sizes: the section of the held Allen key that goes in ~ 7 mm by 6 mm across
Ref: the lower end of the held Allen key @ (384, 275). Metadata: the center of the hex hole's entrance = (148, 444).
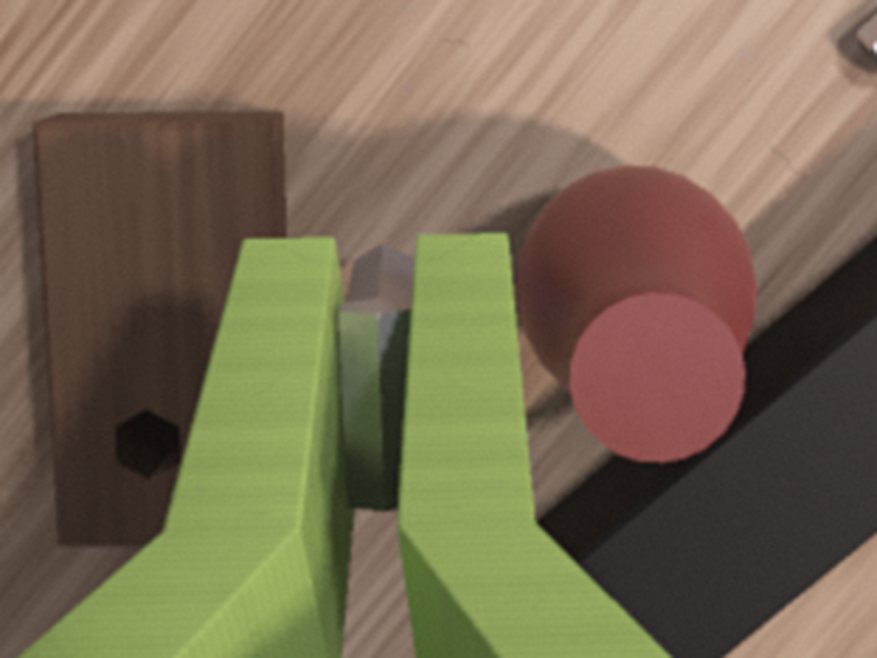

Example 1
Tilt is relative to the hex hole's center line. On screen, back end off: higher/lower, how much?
Higher, 3°
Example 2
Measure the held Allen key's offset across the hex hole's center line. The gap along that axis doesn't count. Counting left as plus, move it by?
24.9 mm
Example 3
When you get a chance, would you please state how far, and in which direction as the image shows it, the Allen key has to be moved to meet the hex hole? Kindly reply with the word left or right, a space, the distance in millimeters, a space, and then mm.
left 24.9 mm
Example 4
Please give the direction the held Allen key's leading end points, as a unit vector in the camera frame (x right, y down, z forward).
[-0.10, -0.13, 0.99]
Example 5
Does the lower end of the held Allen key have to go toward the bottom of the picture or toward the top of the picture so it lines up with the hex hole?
down
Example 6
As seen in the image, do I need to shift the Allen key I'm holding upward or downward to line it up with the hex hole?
downward
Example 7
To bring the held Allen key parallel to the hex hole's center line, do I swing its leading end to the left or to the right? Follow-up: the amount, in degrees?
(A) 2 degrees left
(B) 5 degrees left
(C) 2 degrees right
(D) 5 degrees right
D
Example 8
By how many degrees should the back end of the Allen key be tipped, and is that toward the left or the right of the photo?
5°, toward the left.
